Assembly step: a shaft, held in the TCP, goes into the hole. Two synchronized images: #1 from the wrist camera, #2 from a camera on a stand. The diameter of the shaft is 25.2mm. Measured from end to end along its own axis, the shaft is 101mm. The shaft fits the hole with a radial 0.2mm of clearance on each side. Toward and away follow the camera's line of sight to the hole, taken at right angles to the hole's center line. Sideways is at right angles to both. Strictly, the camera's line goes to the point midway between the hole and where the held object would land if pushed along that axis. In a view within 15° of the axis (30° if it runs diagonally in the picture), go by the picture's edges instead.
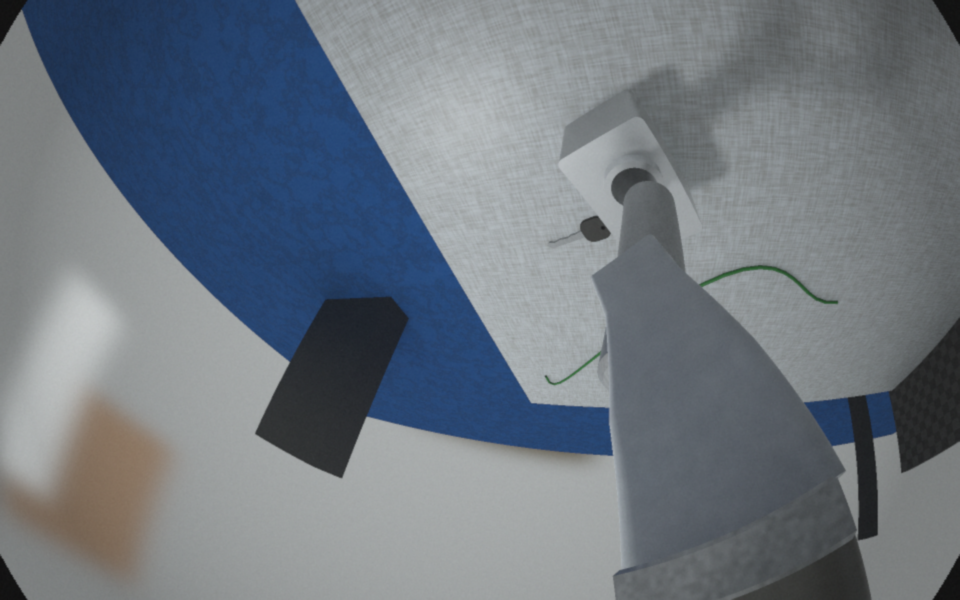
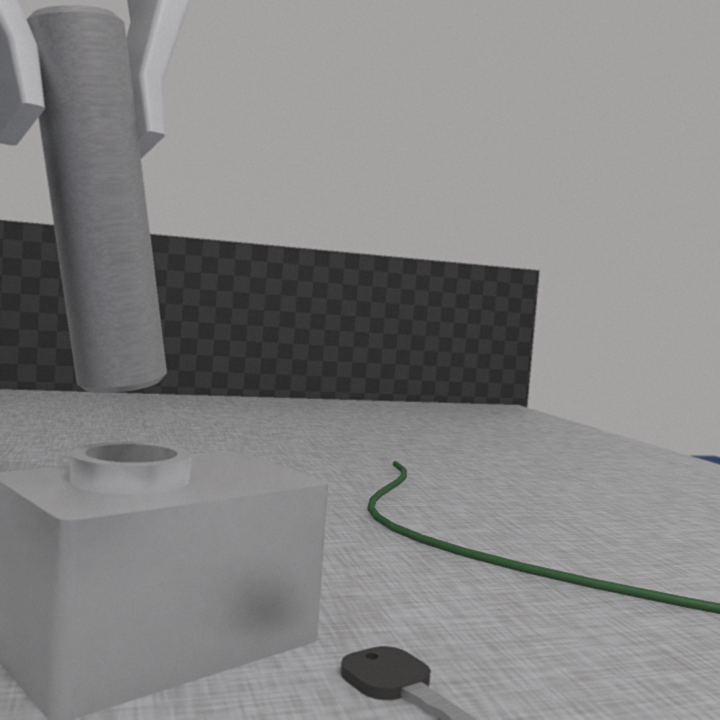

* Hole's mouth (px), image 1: (634, 188)
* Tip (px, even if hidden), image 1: (649, 203)
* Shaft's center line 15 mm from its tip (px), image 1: (649, 218)
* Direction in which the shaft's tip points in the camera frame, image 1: [0.39, -0.66, 0.65]
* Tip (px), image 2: (123, 383)
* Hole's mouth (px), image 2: (132, 452)
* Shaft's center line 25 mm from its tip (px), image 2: (112, 299)
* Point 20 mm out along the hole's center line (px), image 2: (135, 384)
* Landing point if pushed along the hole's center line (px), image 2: (120, 448)
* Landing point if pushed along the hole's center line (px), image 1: (645, 182)
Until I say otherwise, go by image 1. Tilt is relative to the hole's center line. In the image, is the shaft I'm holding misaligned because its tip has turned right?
Yes
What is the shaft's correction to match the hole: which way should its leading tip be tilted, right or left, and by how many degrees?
Left, 4 degrees
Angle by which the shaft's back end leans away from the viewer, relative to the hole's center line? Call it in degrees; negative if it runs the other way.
-10
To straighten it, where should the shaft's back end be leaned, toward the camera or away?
It should be leaned away from the camera.
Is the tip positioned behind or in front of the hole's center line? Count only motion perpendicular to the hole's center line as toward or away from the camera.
In front
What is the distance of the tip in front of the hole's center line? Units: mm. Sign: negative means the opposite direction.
2.7
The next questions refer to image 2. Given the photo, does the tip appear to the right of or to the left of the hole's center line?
Left
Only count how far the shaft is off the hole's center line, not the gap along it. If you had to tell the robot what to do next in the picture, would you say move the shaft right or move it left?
I'd say move it right.
